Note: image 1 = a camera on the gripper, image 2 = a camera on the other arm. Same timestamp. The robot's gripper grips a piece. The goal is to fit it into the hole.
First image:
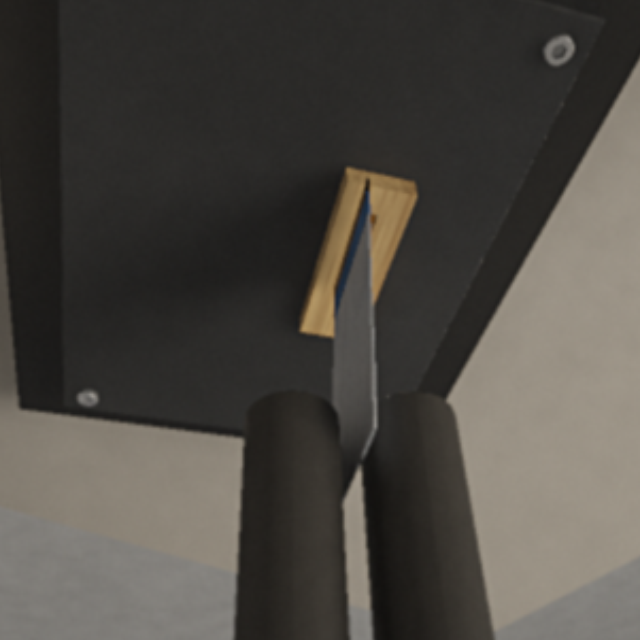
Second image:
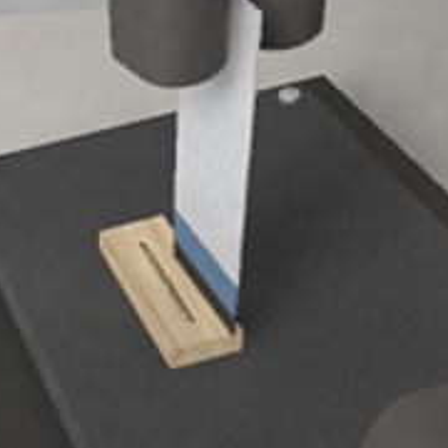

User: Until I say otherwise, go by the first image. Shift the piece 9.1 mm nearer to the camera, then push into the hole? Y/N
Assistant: No. That move goes the wrong way. Tilt the piece's back end 3 deg to the right, pivoting on its tip. Shift the piece 9.1 mm further from the camera. Then push it straight in.

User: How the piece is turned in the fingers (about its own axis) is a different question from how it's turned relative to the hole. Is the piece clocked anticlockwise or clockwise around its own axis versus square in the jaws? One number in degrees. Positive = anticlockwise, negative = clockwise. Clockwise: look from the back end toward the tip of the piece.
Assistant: -10
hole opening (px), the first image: (354, 269)
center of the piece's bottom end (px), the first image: (350, 236)
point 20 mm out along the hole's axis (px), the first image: (359, 343)
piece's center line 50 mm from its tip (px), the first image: (351, 458)
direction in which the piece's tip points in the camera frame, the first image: [0.01, -0.78, 0.63]
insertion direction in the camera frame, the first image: [-0.04, -0.78, 0.62]
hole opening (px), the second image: (166, 278)
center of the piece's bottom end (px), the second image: (202, 293)
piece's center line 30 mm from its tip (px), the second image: (211, 135)
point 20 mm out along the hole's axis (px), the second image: (164, 181)
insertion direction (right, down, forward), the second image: [0.11, 0.70, 0.71]
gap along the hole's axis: 1.8 mm
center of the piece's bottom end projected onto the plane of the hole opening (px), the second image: (202, 301)
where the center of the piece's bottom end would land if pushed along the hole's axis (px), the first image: (350, 230)
